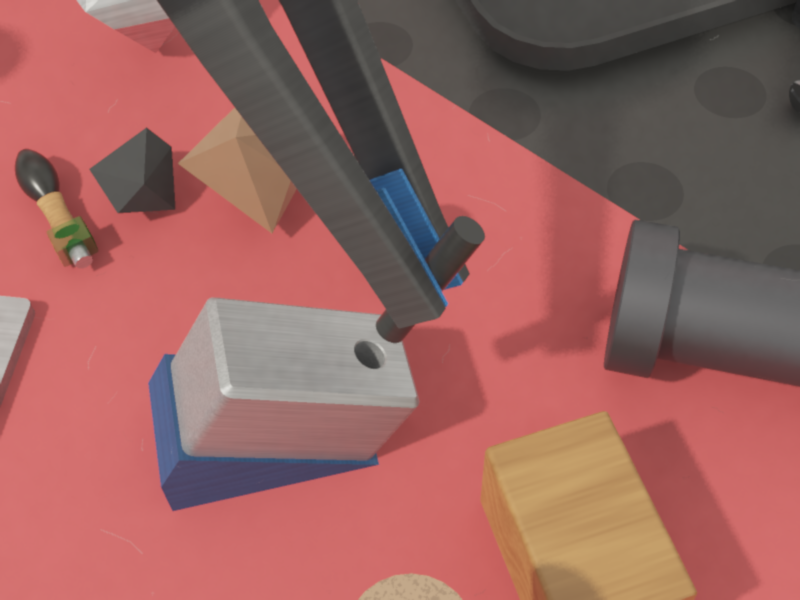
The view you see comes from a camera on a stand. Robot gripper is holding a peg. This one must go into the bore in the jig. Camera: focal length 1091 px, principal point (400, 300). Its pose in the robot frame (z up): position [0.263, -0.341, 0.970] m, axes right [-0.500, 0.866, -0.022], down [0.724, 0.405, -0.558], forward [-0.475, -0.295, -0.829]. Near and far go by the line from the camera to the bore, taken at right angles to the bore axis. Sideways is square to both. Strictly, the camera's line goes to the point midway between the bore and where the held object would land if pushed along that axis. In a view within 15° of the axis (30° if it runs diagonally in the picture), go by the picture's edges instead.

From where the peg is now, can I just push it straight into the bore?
Yes. It's lined up and straight, so slide it straight in.
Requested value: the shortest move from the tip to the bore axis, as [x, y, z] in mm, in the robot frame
[-0.1, -0.1, 0.0]
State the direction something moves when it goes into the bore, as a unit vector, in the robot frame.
[0.34, -0.35, -0.87]
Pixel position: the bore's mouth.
(370, 354)
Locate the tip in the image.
(390, 329)
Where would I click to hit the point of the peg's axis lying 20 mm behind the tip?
(426, 283)
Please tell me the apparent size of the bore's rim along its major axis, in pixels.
34 px
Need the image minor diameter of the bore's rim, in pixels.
24 px
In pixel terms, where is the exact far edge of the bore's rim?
(377, 344)
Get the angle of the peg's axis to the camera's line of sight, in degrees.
46 degrees
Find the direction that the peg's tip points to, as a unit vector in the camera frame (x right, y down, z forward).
[-0.46, 0.59, 0.67]
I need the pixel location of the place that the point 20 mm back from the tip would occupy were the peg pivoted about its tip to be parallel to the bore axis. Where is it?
(426, 283)
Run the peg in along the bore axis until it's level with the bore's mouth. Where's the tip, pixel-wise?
(370, 354)
